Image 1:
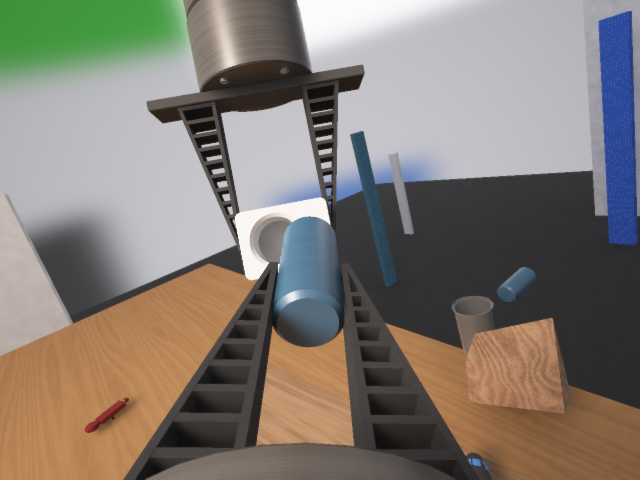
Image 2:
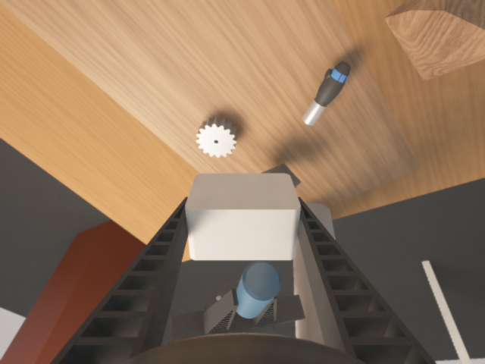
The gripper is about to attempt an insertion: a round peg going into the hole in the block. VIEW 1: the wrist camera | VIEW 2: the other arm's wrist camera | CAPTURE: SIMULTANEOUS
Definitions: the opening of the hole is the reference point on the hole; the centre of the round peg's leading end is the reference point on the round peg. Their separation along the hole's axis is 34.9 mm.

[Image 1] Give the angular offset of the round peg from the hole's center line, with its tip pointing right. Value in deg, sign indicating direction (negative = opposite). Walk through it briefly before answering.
Tip at [309, 238]
50 mm back along its center line: [308, 302]
If it were straight, that would be at [312, 231]
The difference has a component of 3.9 px left
At about 2.86 px/mm, that's 3.9 / 2.86 = 1.4 mm
Its back end leans asin(1.4 / 50) = 2° that way, so its tip points right
Final answer: 2

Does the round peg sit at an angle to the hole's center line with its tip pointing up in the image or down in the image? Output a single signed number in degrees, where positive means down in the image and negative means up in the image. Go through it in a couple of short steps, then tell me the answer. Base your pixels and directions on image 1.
Tip at [309, 238]
50 mm back along its center line: [308, 302]
If it were straight, that would be at [312, 231]
The difference has a component of 71.2 px down in the image
At about 2.87 px/mm, that's 71.2 / 2.87 = 24.8 mm
Its back end leans asin(24.8 / 50) = 30° that way, so its tip points up in the image
Final answer: -30
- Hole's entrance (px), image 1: [277, 240]
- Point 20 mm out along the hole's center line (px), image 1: [274, 238]
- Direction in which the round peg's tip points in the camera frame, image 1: [-0.01, -0.46, 0.89]
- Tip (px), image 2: [262, 279]
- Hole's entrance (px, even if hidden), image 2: [233, 236]
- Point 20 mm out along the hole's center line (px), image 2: [233, 264]
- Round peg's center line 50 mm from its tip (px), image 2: [250, 298]
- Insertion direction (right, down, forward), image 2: [0.00, -0.90, -0.44]
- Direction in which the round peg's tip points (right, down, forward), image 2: [0.12, -0.57, -0.82]
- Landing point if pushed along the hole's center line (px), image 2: [264, 232]
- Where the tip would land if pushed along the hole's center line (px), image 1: [308, 241]
